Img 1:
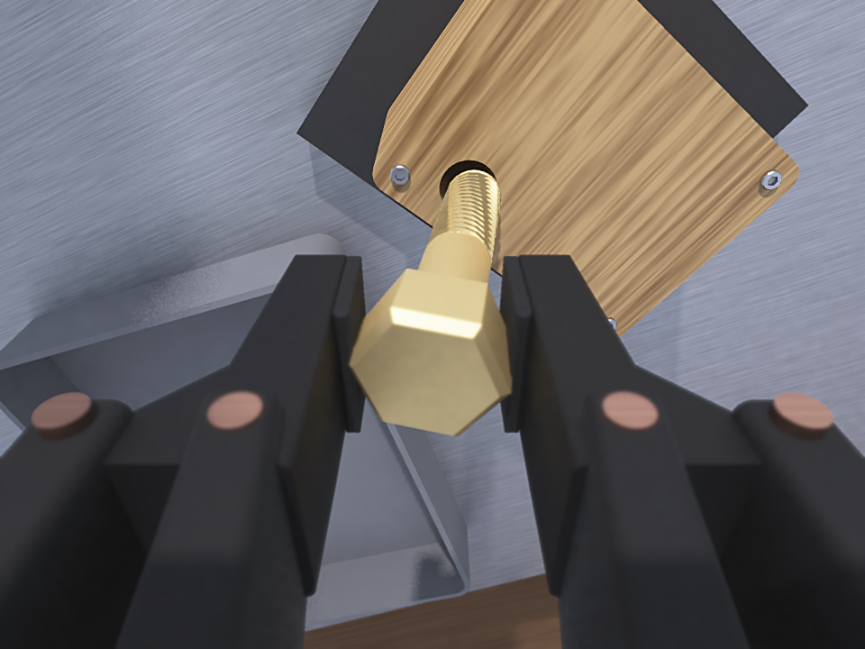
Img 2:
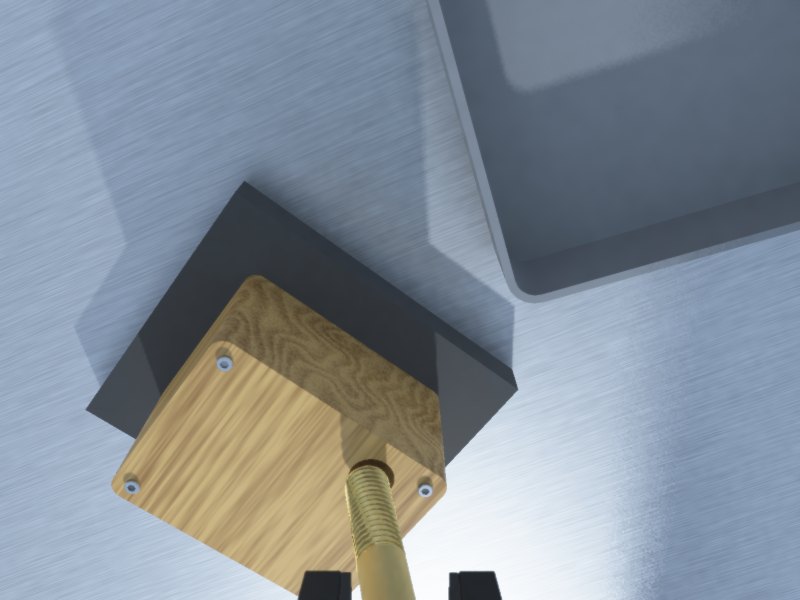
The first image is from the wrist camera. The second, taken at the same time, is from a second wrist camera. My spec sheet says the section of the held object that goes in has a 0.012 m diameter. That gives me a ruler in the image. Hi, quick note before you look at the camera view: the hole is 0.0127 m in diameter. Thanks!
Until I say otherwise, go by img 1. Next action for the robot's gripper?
Swing the held object's back end 9° right, pivoting on its leading end. Move the held object 1.1 mm left and 0.8 mm toward the camera. Then slide it straight in.
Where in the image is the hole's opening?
[468, 188]
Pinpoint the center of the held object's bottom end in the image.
[474, 195]
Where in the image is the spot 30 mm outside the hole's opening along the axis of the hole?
[477, 250]
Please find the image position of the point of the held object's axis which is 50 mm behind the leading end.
[440, 324]
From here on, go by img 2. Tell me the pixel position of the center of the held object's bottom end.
[366, 482]
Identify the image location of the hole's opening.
[371, 478]
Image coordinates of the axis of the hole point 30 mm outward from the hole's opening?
[366, 556]
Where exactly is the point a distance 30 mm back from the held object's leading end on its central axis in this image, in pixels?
[381, 561]
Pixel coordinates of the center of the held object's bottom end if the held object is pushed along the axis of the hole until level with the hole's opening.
[366, 476]
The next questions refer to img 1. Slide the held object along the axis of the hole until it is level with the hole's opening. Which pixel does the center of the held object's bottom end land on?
[473, 191]
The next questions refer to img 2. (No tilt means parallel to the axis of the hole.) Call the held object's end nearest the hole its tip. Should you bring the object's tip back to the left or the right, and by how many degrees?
The right, 9°
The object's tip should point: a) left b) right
b
